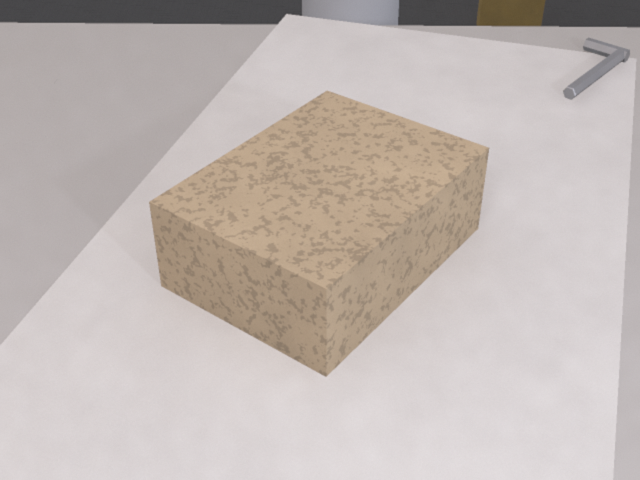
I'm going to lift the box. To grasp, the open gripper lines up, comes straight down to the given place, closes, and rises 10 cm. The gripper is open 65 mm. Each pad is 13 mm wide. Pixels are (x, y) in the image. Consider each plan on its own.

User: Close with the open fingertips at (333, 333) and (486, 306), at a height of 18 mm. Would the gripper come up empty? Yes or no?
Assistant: Yes

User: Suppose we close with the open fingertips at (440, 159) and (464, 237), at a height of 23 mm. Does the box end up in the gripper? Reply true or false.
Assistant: false
